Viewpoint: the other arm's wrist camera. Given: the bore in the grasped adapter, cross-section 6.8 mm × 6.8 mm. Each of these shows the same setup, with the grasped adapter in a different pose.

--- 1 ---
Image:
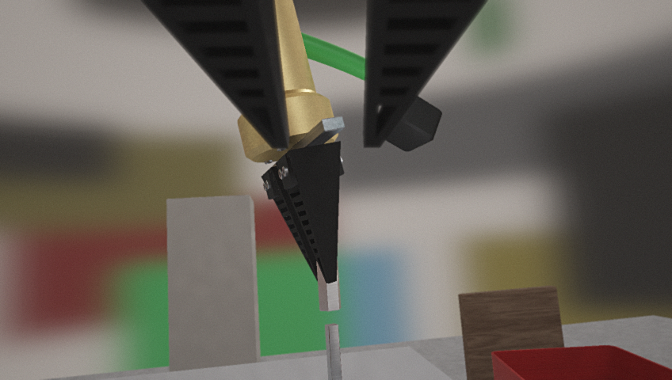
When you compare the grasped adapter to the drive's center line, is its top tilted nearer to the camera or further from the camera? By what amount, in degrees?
0°

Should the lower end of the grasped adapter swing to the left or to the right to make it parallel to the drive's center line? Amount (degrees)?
0°

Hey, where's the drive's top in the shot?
(331, 324)

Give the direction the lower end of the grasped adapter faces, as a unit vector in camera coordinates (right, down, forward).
[0.07, 0.99, -0.13]

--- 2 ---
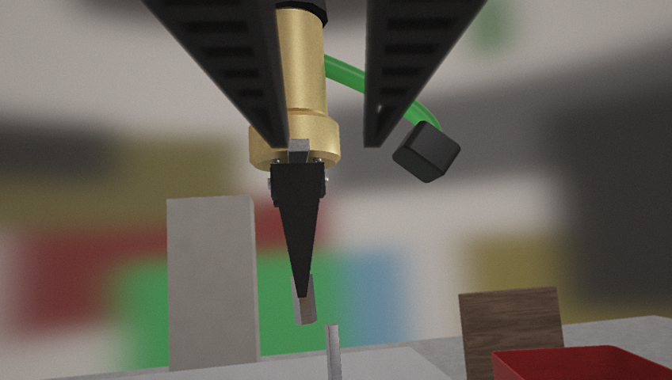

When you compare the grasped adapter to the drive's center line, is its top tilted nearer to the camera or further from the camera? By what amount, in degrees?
3° nearer

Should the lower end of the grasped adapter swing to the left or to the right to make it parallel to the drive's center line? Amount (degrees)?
3° left

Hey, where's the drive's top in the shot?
(331, 324)

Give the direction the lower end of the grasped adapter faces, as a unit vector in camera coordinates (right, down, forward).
[0.11, 0.99, -0.08]

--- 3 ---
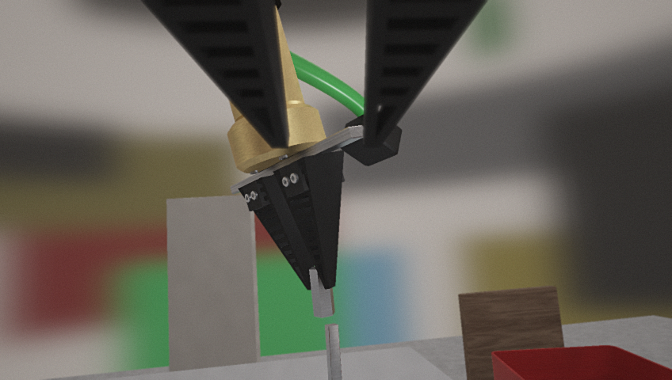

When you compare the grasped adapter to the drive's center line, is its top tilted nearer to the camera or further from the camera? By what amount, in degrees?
8° nearer

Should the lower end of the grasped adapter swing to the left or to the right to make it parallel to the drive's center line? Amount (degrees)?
2° left

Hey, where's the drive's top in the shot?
(331, 324)

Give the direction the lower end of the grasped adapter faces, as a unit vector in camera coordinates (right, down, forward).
[0.10, 0.99, 0.01]

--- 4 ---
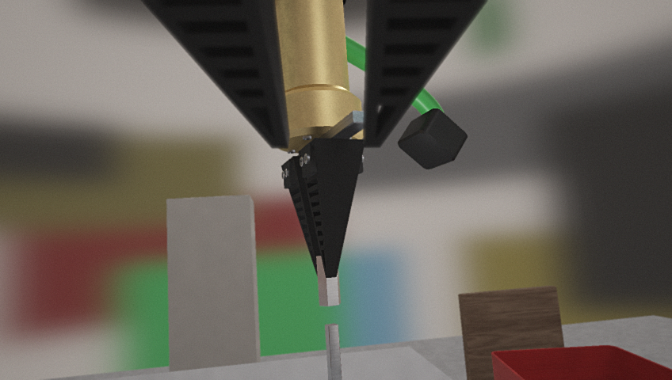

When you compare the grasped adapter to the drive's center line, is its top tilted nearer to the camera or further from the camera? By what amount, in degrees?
0°

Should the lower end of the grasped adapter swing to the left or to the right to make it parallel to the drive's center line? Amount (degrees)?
0°

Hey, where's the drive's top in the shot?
(331, 324)

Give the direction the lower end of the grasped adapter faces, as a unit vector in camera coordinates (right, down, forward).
[0.07, 0.99, -0.13]

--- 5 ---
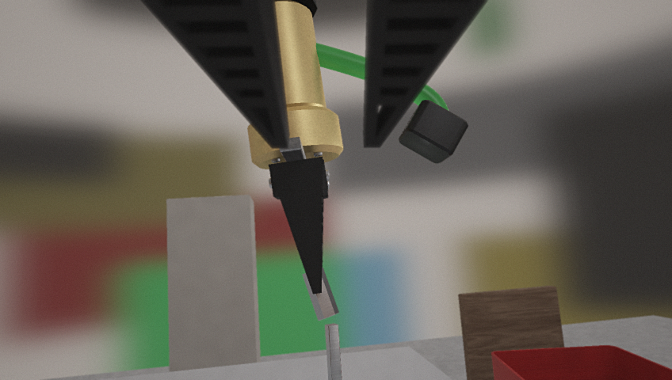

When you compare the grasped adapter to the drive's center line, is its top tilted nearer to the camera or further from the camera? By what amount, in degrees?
7° further

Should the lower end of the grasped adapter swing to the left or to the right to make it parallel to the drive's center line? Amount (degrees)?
16° left

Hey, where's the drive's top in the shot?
(331, 324)

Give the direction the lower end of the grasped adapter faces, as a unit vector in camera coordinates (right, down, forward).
[0.35, 0.91, -0.23]

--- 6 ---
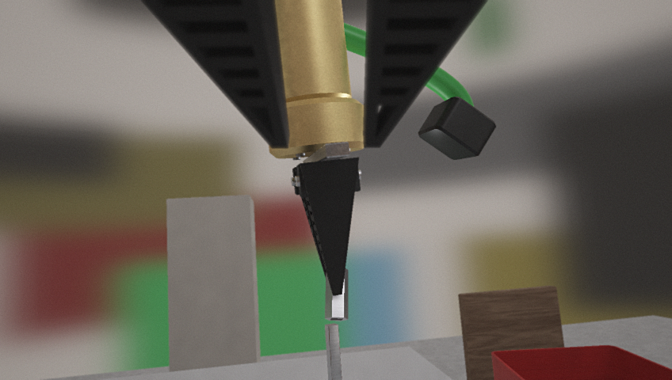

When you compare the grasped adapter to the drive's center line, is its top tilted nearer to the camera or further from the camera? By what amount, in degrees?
19° further

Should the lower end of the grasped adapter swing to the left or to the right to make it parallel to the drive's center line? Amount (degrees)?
5° right

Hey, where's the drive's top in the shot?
(331, 324)

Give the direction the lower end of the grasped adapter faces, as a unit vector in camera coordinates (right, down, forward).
[-0.02, 0.90, -0.44]

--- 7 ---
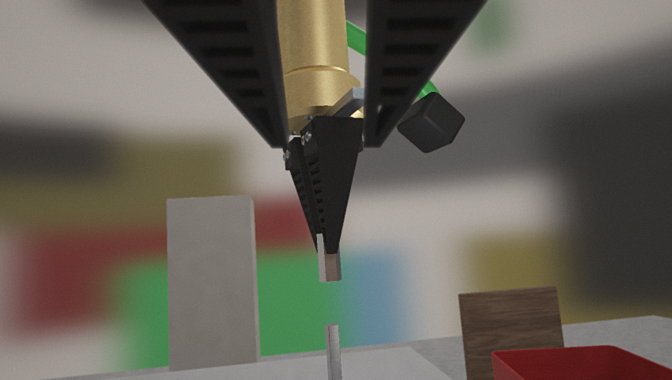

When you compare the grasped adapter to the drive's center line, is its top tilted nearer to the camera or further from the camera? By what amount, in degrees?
0°

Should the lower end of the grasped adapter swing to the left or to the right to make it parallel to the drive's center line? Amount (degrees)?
0°

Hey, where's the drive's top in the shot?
(331, 324)

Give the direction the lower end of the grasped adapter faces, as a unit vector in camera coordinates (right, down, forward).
[0.07, 0.99, -0.13]

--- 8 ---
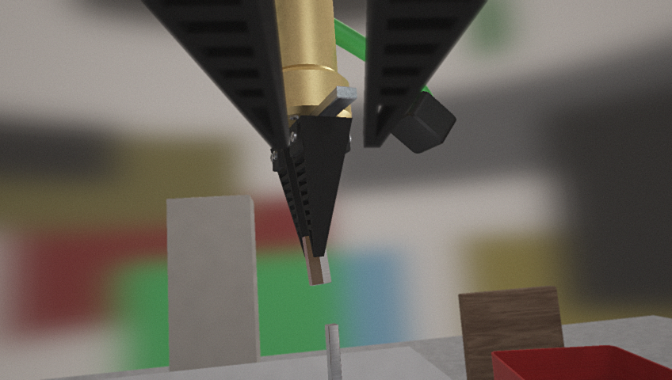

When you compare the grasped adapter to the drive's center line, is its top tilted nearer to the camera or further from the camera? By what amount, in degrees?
3° further

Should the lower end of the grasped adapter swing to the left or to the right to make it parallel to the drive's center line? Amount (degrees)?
6° left

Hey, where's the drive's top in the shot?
(331, 324)

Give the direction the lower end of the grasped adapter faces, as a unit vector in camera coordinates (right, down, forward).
[0.17, 0.97, -0.17]
